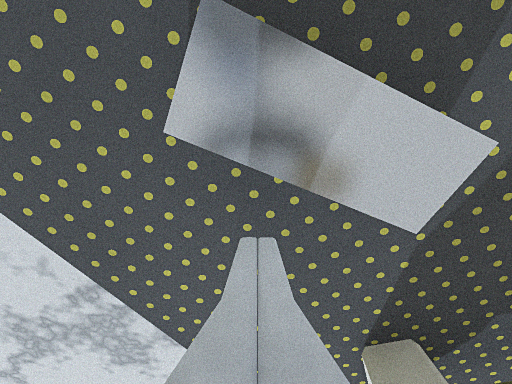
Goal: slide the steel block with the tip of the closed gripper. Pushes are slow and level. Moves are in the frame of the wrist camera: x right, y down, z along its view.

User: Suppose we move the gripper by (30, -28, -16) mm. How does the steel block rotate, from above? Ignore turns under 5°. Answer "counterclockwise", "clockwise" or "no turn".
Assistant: counterclockwise

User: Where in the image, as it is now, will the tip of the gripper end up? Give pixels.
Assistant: (357, 159)

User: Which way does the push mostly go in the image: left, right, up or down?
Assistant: right

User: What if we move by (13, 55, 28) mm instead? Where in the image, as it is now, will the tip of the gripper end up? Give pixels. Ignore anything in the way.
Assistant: (286, 354)
